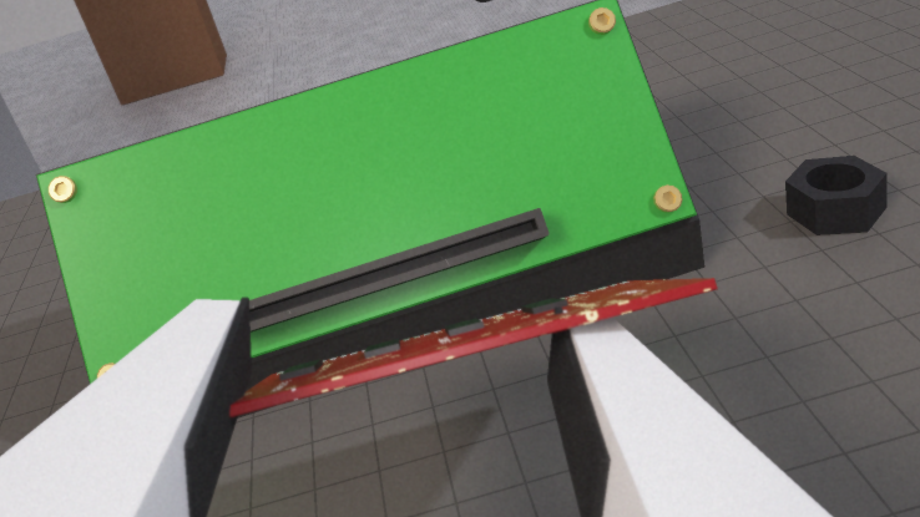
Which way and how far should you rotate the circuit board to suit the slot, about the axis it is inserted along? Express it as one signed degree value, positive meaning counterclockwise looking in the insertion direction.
+3°

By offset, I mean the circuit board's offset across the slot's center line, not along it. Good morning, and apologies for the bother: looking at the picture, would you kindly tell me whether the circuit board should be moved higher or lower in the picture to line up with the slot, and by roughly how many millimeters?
Higher, by 12.8 mm

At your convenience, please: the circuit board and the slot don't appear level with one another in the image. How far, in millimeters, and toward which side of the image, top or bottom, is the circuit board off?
Toward the bottom, 12.8 mm

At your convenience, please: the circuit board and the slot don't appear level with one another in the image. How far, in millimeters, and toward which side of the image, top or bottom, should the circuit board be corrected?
Toward the top, 12.8 mm

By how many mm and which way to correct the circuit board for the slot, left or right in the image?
13.3 mm left

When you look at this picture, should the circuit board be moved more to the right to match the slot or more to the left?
left

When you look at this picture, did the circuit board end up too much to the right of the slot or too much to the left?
right

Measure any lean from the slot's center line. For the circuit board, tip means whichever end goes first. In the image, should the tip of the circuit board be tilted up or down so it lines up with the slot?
down

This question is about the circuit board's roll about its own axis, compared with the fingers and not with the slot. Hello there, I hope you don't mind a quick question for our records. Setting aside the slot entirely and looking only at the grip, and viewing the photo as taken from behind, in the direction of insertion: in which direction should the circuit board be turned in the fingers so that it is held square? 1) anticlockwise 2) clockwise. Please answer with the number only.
2

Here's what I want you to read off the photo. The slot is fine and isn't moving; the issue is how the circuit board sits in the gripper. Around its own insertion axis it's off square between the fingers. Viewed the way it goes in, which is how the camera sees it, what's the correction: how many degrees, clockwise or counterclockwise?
16 degrees clockwise
